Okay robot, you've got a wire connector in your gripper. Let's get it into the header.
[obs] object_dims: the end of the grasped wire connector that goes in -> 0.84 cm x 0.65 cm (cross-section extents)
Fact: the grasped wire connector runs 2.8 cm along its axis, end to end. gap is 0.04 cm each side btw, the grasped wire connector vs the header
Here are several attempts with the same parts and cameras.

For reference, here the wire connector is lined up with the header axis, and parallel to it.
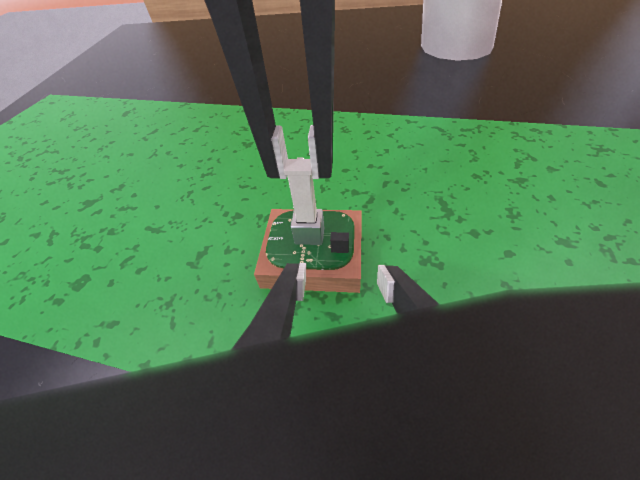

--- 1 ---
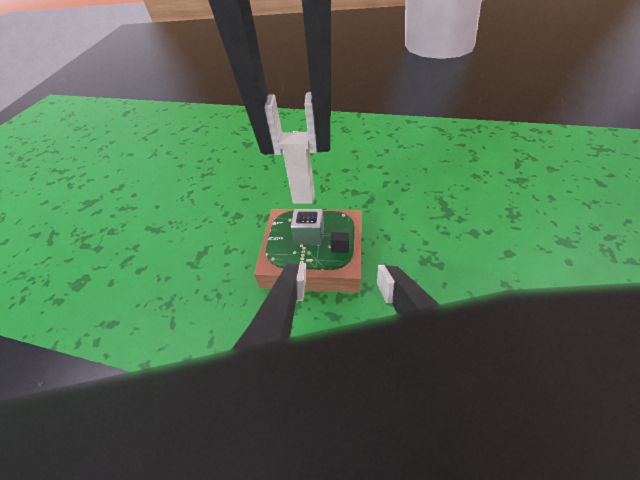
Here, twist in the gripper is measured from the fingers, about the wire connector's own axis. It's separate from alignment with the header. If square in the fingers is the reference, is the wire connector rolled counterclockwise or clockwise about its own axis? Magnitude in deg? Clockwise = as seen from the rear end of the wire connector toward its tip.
Clockwise, 4°
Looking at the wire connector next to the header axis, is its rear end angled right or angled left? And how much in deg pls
0°
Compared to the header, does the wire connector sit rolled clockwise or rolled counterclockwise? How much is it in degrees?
0°
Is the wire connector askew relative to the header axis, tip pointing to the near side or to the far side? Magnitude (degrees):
0°
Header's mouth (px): (306, 217)
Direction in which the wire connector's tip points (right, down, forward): [0.07, 0.63, 0.77]
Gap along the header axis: 11.2 mm
